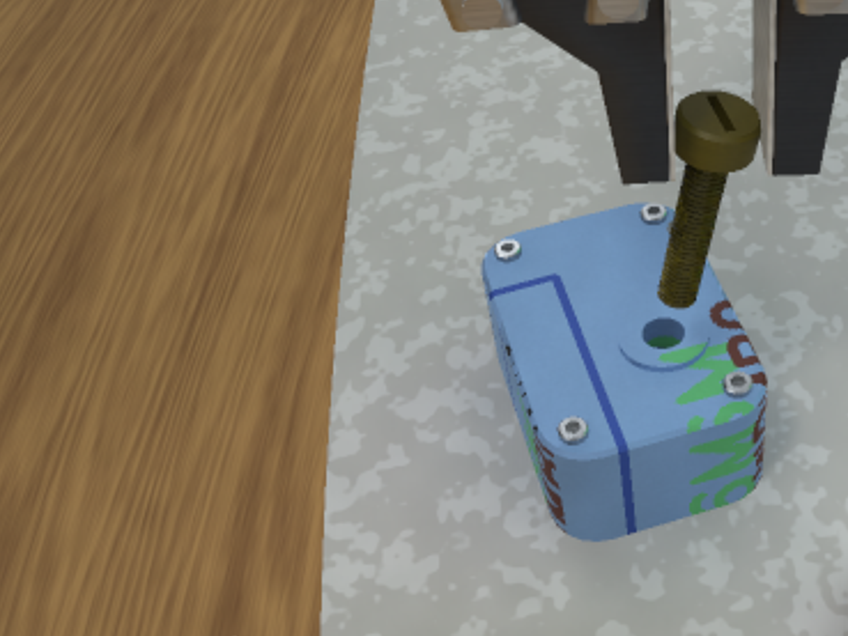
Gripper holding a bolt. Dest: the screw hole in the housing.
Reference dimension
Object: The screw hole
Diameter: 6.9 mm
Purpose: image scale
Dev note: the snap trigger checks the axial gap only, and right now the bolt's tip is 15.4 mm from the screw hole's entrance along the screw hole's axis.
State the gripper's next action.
Tilt the bolt's back end 11° left, pivoting on its tip. Shift the bolt 2.3 mm left and 7.1 mm away from the camera. Then slide it straight in.

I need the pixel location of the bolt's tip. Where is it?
[676, 295]

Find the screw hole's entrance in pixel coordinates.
[663, 333]

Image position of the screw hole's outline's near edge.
[663, 348]

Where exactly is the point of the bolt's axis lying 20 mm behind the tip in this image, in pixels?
[701, 192]

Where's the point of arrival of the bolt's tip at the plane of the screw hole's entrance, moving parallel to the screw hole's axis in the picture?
[679, 365]
